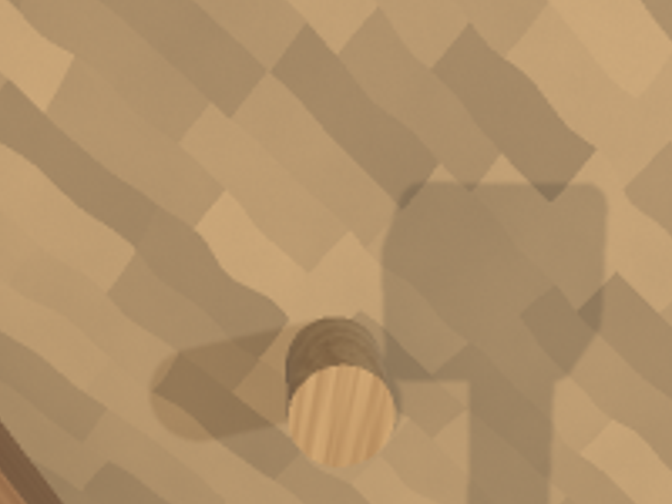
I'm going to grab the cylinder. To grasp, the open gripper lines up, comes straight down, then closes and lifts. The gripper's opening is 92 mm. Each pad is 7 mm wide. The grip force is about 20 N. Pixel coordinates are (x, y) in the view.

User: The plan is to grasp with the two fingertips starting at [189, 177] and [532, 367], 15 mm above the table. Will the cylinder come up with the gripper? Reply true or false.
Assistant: false
